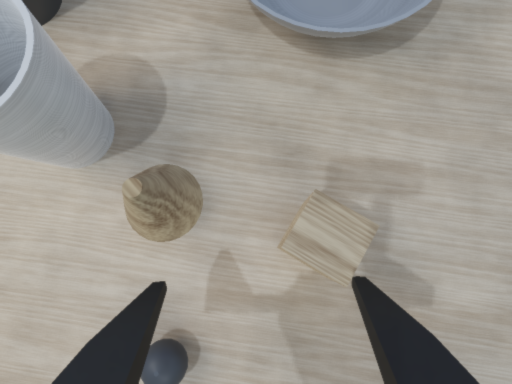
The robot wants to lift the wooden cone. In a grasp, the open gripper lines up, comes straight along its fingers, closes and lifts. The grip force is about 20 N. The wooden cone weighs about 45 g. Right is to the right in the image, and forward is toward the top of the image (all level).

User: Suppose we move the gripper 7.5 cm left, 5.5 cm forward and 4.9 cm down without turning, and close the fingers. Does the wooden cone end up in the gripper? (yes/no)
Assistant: yes

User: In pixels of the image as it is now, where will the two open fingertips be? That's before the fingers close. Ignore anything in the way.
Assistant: [88, 196] and [221, 192]

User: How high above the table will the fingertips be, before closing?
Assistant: 2.6 cm

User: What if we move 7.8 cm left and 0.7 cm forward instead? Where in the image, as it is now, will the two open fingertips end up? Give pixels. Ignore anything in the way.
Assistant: [20, 269] and [200, 264]

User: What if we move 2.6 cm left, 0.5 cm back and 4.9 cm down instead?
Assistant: [150, 283] and [292, 279]

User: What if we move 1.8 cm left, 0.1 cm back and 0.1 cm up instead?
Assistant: [130, 286] and [316, 281]

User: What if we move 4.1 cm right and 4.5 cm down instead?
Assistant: [249, 276] and [395, 272]
